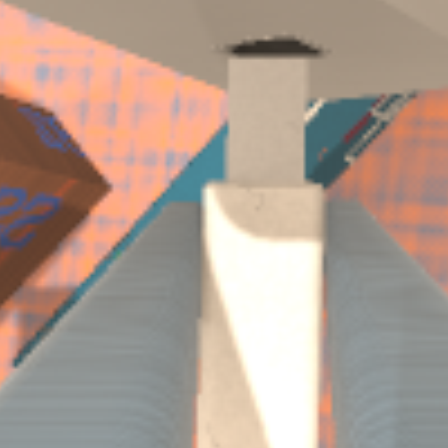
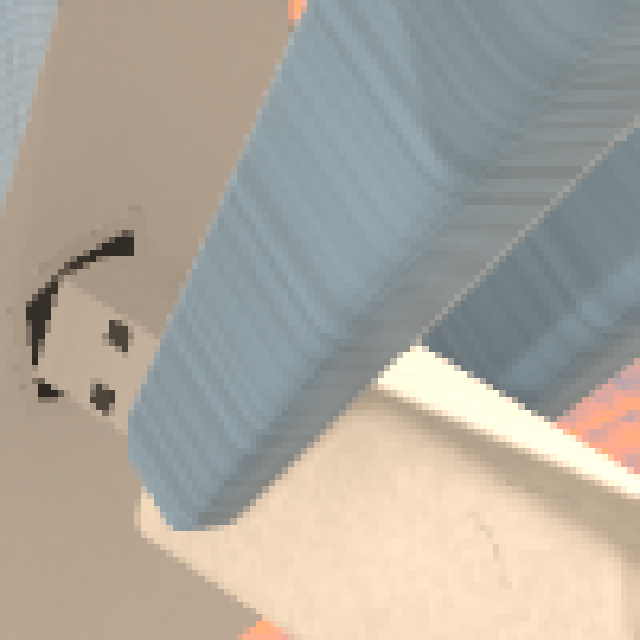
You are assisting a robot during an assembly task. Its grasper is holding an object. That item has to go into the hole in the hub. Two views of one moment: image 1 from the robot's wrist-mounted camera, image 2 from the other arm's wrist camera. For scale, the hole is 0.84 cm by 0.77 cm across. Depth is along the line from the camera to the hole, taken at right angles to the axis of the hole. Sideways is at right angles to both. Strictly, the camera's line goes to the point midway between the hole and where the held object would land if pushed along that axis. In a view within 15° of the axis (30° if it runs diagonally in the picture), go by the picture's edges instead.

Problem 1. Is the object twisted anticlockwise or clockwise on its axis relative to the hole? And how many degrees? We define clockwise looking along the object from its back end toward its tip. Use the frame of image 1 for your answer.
clockwise, 25 deg

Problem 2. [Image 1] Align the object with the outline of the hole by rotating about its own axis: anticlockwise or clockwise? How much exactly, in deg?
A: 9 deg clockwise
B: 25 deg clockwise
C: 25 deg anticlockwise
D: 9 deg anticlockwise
C

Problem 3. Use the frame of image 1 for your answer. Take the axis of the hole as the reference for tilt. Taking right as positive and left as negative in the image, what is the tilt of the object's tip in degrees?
2°

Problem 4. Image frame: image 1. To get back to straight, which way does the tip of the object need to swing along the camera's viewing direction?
Away from the camera
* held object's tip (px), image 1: (268, 62)
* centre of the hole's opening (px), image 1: (272, 50)
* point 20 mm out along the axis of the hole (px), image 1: (272, 258)
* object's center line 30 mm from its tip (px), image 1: (259, 376)
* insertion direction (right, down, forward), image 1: [0.00, -1.00, 0.01]
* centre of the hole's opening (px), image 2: (86, 323)
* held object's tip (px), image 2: (97, 323)
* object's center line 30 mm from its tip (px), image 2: (468, 560)
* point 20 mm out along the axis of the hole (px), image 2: (338, 456)
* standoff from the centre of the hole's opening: 1 mm
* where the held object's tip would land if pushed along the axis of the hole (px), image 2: (82, 315)
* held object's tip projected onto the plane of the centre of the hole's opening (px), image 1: (268, 48)
